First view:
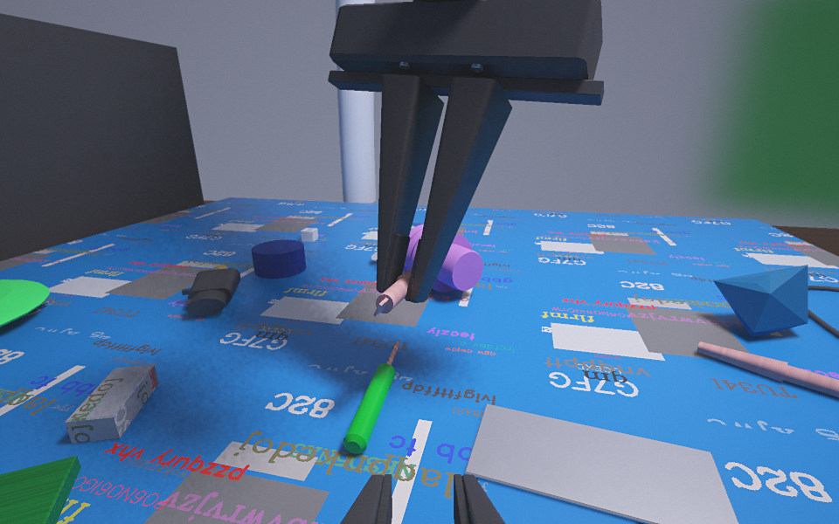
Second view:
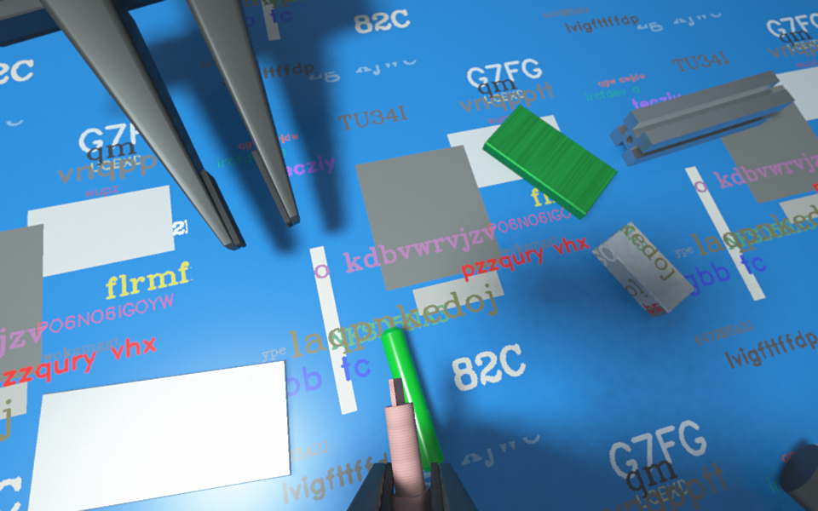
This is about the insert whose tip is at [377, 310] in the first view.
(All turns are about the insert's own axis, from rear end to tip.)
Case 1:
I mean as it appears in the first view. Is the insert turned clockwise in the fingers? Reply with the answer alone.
Yes
